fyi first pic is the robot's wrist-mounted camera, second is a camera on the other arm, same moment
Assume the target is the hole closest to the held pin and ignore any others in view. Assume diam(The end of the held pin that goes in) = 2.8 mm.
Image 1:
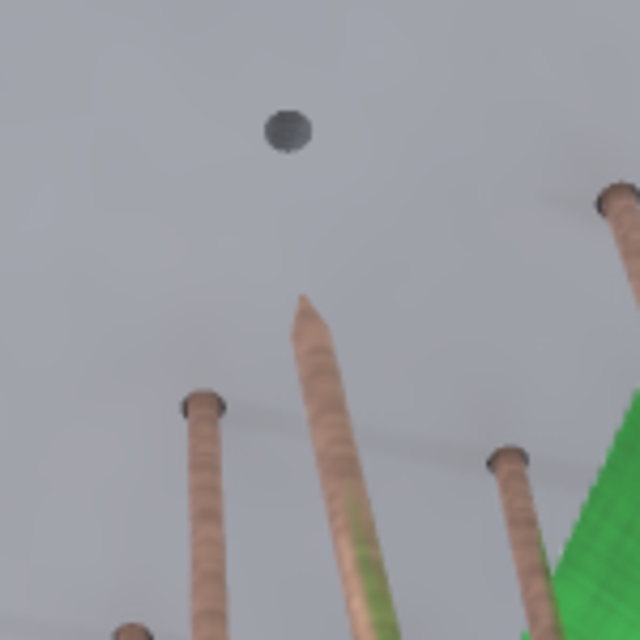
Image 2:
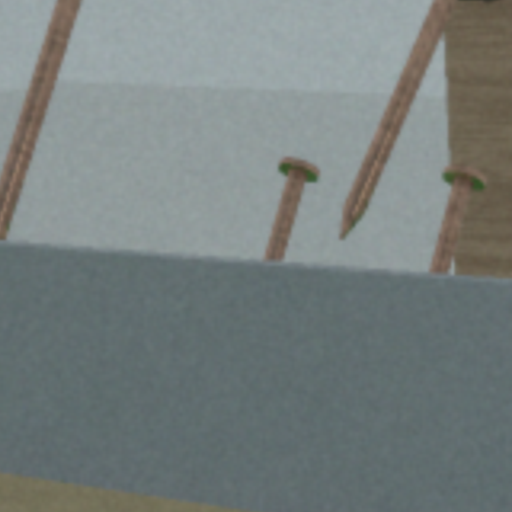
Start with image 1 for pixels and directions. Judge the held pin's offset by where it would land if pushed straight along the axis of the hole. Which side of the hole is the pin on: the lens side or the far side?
the far side
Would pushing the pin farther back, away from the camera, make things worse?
Yes
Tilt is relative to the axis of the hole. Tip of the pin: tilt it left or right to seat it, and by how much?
Right by 4°
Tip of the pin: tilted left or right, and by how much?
Left by 4°
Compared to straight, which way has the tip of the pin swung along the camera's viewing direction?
Toward the camera
